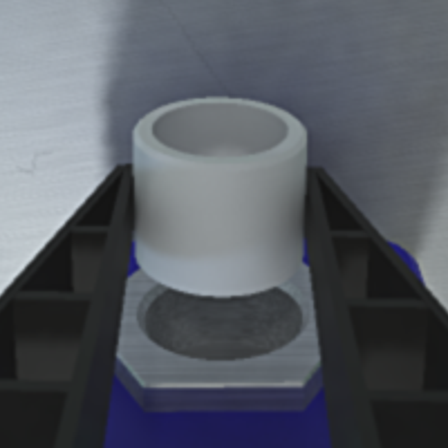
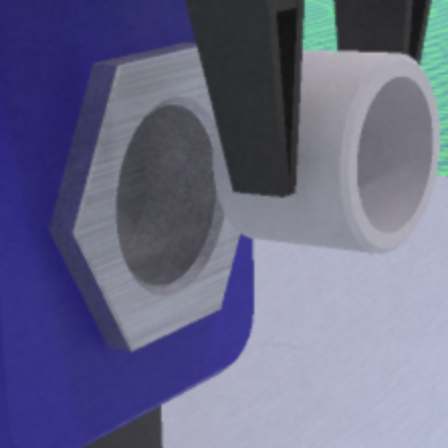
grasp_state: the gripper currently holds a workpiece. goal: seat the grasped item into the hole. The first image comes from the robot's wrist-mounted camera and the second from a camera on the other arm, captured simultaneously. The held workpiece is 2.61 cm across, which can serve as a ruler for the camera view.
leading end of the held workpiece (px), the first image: (218, 250)
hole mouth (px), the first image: (222, 310)
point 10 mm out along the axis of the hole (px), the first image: (220, 256)
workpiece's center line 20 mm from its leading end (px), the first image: (219, 132)
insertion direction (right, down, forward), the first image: [0.05, 0.96, 0.29]
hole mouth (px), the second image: (174, 197)
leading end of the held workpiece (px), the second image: (266, 145)
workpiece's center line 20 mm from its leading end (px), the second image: (391, 155)
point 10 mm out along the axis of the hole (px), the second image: (231, 204)
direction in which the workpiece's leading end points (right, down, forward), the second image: [-0.80, -0.20, 0.57]
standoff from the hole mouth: 16.1 mm
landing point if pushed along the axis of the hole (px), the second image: (172, 136)
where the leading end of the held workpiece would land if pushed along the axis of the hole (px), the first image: (222, 340)
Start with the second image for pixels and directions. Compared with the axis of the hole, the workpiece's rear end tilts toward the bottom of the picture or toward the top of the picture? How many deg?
up, 1 degree
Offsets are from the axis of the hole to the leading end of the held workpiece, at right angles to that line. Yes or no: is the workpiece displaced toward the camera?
Yes
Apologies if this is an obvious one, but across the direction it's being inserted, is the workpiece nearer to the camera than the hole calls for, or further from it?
nearer
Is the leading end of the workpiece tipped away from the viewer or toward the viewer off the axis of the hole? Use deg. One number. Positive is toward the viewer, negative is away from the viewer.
-3
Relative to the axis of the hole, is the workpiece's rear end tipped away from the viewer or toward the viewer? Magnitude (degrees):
toward, 3 degrees
